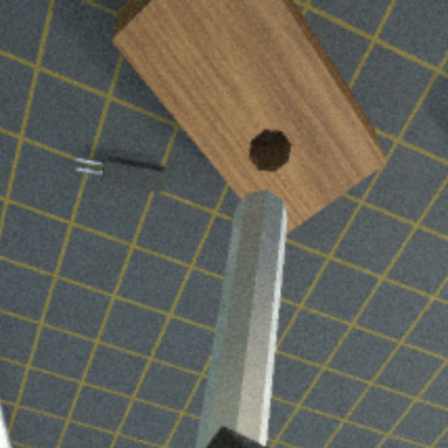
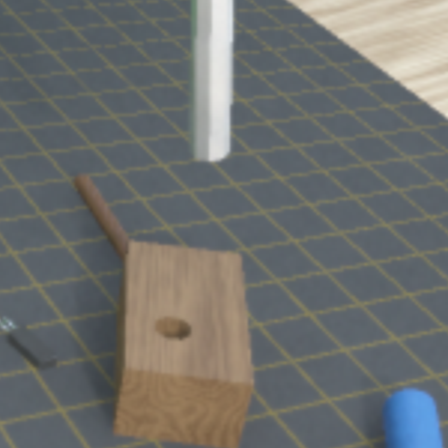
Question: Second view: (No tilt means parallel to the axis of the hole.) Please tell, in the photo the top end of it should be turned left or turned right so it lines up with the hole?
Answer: right
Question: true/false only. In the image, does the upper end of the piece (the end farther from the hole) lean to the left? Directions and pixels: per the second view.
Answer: true
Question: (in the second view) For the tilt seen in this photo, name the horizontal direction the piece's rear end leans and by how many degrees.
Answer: Left, 9°
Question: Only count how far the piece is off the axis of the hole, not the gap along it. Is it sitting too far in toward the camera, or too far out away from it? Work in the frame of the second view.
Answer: Too far out away from it
